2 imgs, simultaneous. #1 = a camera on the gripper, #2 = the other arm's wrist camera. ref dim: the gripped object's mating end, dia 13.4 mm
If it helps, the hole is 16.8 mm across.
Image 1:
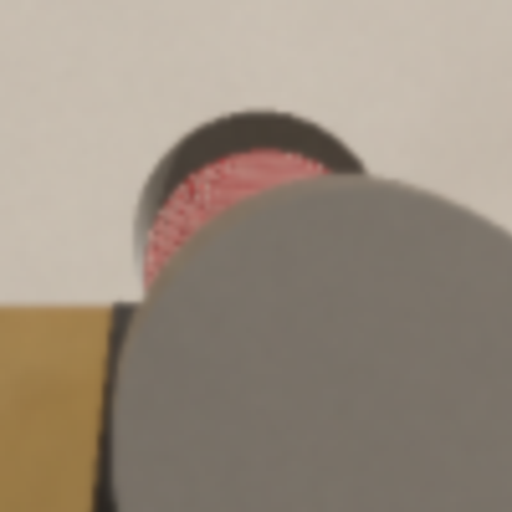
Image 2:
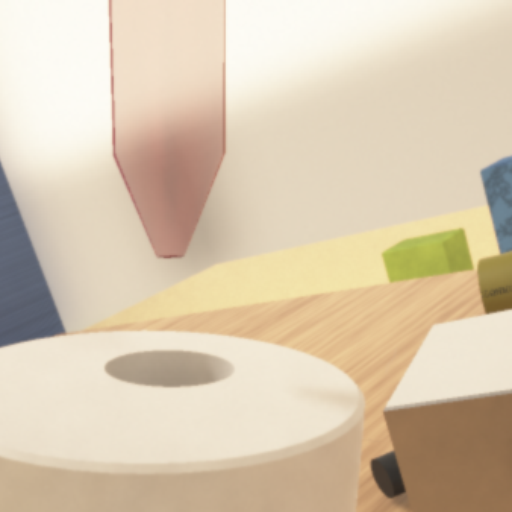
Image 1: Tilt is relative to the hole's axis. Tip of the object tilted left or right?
Left

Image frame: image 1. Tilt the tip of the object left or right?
Right
